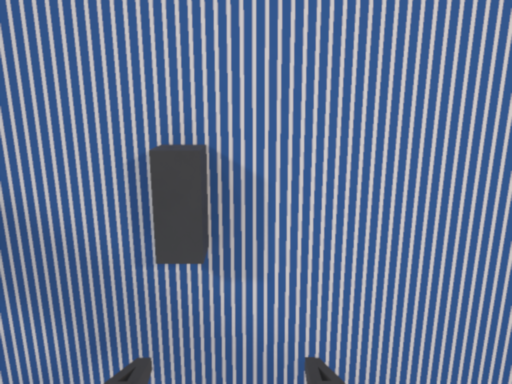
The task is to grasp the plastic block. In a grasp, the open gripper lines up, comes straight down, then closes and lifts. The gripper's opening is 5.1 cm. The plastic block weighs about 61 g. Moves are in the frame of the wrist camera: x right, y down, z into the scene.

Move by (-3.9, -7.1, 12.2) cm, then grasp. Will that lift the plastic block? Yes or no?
Yes
